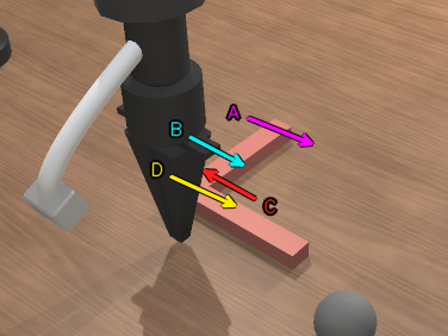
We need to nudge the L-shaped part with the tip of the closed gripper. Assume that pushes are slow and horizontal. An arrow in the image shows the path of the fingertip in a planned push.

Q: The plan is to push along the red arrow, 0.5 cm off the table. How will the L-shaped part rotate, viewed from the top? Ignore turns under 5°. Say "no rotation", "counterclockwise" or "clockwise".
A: no rotation
